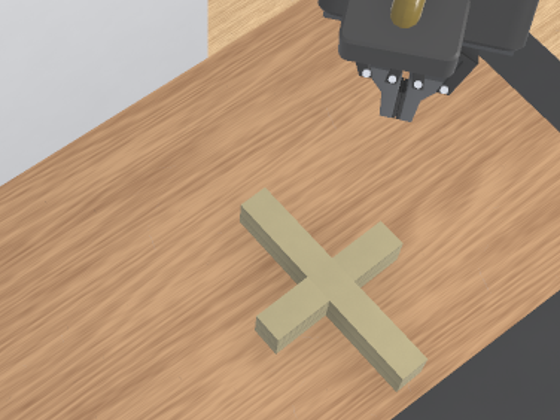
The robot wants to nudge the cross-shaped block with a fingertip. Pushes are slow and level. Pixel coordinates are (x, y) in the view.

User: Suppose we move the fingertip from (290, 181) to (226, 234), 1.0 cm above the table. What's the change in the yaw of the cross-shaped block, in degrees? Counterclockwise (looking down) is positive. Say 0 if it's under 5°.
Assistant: 28
